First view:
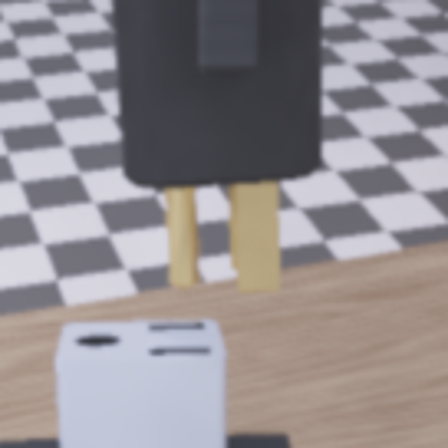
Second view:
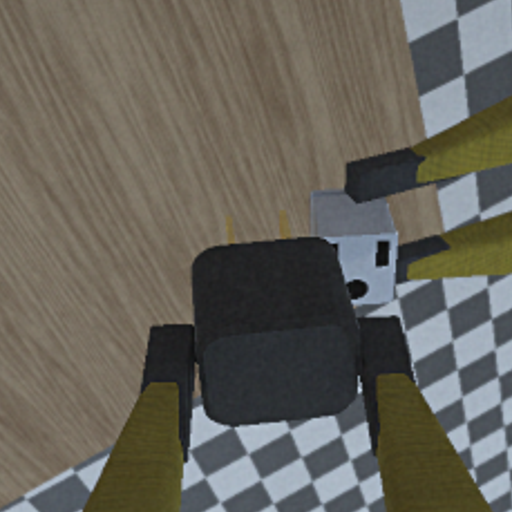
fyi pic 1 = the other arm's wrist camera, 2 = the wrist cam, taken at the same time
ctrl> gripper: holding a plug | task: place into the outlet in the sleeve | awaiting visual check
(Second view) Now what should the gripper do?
Tilt the plug's rear end 3.4 degrees left and 2.7 degrees toward the camera, pivoting on its tip. Shift the plug 2.31 cm right and 1.60 cm away from the camera. Then slide it straight in.

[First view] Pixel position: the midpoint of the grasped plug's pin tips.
(222,282)

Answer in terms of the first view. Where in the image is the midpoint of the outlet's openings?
(140,339)

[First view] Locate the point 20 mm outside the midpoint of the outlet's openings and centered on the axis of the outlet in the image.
(137,193)

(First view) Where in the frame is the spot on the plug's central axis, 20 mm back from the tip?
(217,154)

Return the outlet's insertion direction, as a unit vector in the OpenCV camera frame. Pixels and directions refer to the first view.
[0.03, 0.95, 0.30]

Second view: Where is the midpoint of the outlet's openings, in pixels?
(356,271)

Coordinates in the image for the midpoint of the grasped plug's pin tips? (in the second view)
(256,240)

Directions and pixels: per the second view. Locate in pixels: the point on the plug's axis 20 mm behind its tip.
(266,294)

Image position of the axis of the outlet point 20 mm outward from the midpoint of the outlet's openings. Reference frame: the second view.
(368,323)

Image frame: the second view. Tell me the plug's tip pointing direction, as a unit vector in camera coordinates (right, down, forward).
[-0.10, -0.65, 0.76]

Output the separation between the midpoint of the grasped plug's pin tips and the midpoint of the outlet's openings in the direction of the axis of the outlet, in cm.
0.23 cm

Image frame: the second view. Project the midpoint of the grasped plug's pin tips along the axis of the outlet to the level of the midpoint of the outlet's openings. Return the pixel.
(256,234)

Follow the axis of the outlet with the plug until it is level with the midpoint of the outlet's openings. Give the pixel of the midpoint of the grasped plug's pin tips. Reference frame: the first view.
(222,296)
